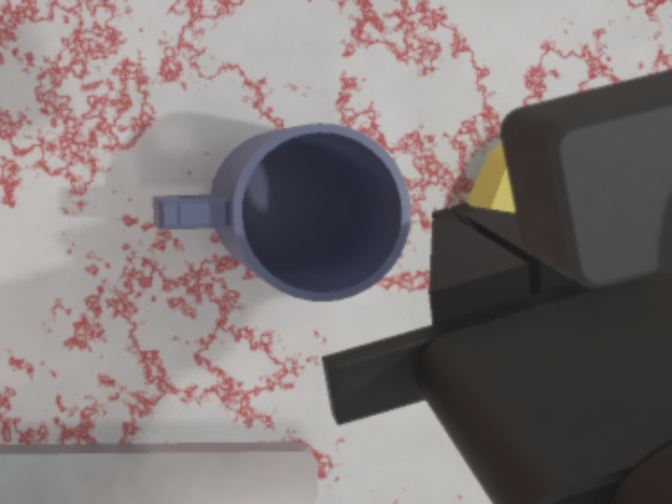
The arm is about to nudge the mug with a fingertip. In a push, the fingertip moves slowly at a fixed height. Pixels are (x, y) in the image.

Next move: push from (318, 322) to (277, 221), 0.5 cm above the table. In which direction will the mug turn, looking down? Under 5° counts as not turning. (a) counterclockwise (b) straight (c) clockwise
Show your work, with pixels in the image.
In the image, it goes mostly up.
The center of mass is at (283, 207). Projected to the push's height, it's at (271, 204).
The push's line passes through the center of mass.
Pushing up, through the center of mass, slides it with almost no turn.
Answer: b
